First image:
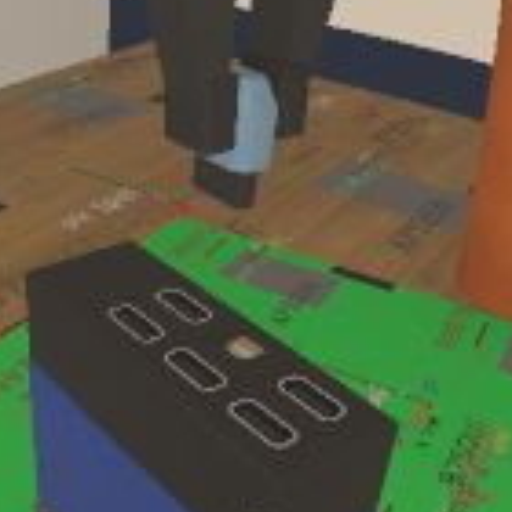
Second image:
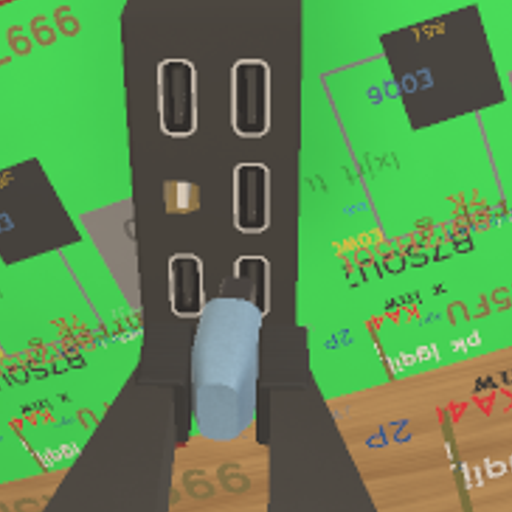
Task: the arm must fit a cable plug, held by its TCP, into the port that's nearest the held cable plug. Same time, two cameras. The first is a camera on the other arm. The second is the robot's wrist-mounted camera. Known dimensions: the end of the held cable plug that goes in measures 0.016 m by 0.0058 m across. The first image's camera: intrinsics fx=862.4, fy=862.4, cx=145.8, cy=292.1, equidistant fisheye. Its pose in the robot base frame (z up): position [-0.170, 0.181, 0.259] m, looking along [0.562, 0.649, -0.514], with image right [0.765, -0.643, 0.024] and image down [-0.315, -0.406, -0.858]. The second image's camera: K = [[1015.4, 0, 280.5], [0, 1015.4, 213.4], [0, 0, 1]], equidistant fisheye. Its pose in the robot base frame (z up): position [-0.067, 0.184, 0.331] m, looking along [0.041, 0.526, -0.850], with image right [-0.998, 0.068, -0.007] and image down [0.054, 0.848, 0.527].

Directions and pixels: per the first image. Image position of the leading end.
[222, 195]

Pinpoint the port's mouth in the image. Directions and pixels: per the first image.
[194, 369]

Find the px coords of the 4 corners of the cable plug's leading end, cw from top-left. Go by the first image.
[188, 184], [208, 180], [257, 207], [236, 211]

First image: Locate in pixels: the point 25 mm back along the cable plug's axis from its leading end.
[237, 80]

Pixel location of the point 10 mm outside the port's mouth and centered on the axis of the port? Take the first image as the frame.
[197, 334]

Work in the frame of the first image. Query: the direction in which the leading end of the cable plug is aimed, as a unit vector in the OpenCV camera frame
[-0.09, 0.88, 0.47]

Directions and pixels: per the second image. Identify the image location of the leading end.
[238, 311]

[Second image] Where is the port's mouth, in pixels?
[251, 198]

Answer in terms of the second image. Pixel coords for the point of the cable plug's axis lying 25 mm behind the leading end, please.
[219, 403]

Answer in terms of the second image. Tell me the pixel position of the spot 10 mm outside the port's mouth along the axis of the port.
[250, 221]

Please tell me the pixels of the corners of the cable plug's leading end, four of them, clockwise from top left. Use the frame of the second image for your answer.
[222, 274], [254, 276], [254, 346], [223, 344]

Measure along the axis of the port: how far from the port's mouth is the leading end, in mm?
47 mm

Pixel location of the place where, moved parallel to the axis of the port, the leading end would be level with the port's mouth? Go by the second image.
[247, 182]

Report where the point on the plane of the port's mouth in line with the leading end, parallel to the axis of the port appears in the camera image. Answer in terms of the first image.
[208, 376]

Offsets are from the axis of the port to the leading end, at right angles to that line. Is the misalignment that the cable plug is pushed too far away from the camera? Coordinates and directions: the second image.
No

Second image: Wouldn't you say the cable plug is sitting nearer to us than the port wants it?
Yes

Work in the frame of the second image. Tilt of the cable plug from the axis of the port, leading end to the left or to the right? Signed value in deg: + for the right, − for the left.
5

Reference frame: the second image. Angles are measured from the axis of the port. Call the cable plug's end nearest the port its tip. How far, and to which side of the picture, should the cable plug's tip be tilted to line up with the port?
5° to the left

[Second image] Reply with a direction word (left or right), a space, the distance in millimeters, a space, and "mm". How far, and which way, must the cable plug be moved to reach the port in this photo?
right 1 mm

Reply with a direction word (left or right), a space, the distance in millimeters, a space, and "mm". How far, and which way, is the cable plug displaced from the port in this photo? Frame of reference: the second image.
left 1 mm
